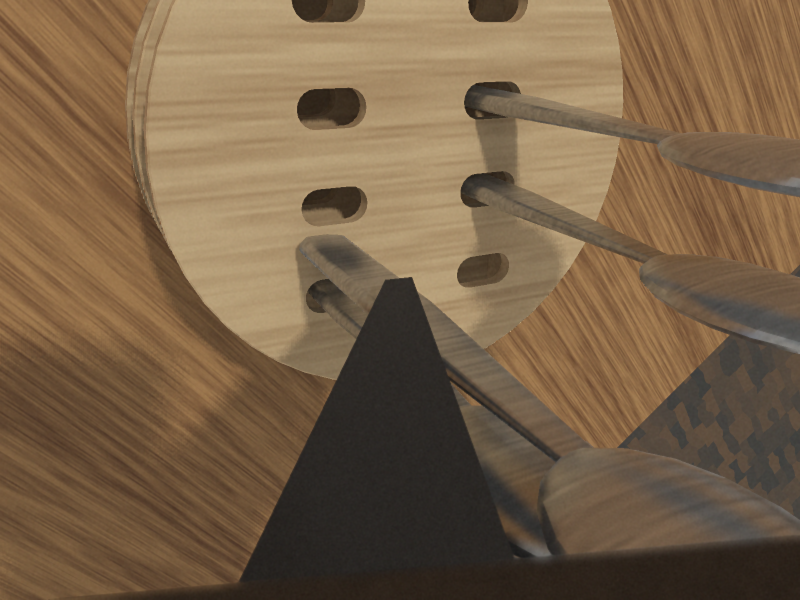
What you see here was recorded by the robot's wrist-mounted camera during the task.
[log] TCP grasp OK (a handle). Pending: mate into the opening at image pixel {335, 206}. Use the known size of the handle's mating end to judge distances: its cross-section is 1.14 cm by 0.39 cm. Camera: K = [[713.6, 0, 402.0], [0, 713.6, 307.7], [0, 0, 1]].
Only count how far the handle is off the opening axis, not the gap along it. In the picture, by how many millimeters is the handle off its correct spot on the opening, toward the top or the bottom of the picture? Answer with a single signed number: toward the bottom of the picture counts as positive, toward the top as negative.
+7.4 mm
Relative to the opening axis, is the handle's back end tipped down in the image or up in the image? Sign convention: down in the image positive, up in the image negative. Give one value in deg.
0
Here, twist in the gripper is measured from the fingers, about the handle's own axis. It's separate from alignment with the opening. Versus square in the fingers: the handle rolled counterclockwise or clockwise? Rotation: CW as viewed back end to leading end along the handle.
clockwise
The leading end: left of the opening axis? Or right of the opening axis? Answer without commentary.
left
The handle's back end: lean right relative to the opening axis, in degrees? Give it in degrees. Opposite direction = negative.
0
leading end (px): (317, 240)
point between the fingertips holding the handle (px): (402, 308)
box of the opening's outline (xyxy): [301, 186, 367, 226]
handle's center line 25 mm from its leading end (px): (358, 274)
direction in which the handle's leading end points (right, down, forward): [-0.43, -0.36, 0.83]
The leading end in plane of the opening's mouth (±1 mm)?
yes
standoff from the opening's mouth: 0.0002 m
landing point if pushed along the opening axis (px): (317, 240)
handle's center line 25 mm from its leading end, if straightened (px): (358, 274)
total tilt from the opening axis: 0 deg
